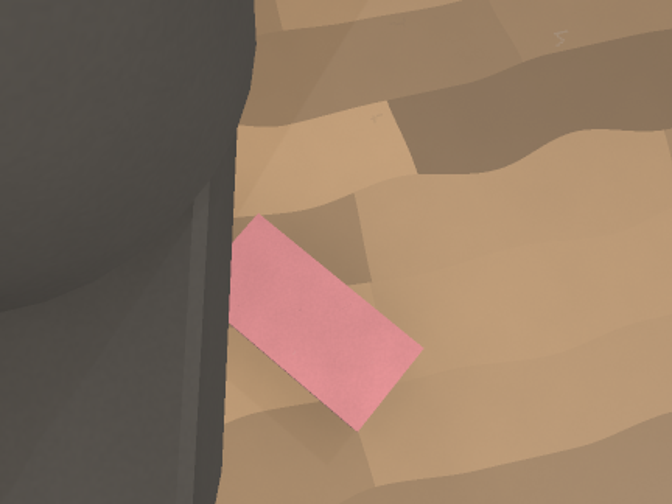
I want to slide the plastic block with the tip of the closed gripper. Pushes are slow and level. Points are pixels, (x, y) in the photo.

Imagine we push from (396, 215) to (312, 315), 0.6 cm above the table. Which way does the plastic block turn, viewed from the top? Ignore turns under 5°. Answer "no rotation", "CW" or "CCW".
no rotation
